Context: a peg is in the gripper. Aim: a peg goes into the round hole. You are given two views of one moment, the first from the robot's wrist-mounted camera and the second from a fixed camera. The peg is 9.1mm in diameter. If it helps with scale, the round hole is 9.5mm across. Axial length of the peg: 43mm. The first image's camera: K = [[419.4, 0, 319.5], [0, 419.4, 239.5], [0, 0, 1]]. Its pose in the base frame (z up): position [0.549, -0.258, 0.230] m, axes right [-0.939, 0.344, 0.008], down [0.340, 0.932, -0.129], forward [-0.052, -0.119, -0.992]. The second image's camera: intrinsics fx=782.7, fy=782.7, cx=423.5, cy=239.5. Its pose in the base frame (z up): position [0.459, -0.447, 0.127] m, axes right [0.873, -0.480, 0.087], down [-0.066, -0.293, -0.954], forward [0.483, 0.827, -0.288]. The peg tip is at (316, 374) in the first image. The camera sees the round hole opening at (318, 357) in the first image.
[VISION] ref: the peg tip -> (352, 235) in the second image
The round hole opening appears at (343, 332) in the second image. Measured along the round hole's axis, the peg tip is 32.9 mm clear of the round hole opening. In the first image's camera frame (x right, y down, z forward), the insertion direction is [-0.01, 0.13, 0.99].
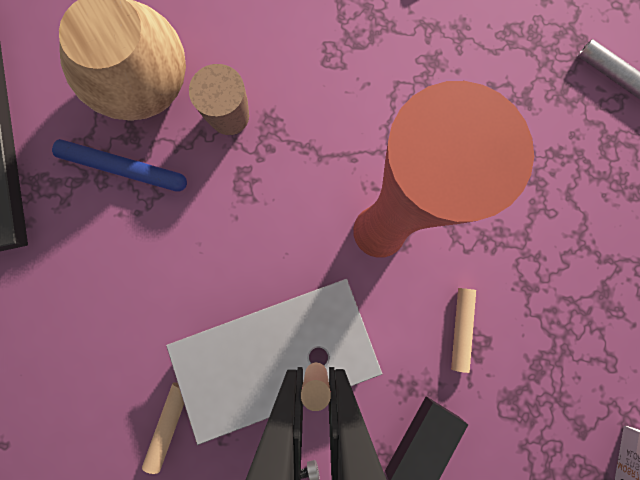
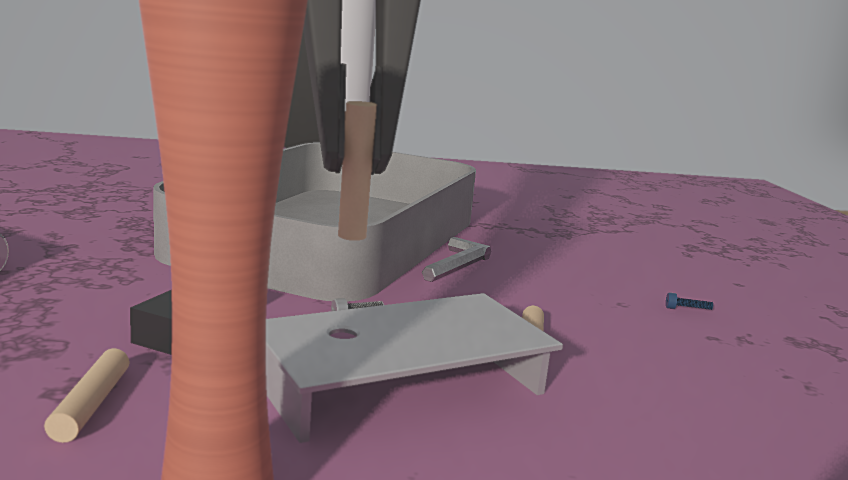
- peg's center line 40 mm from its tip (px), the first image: (315, 393)
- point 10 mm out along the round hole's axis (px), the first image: (318, 360)
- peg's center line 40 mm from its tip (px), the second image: (360, 112)
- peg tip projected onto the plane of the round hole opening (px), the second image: (346, 330)
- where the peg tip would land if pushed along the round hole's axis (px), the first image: (316, 361)
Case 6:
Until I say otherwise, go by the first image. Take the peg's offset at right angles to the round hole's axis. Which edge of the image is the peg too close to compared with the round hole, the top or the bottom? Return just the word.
bottom
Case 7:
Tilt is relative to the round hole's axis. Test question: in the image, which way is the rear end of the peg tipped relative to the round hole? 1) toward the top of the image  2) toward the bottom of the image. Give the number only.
1
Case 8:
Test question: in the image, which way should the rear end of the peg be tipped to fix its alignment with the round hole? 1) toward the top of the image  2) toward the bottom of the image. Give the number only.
2
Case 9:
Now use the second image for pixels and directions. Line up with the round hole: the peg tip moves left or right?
left
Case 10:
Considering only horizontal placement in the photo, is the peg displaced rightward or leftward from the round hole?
It's displaced rightward.
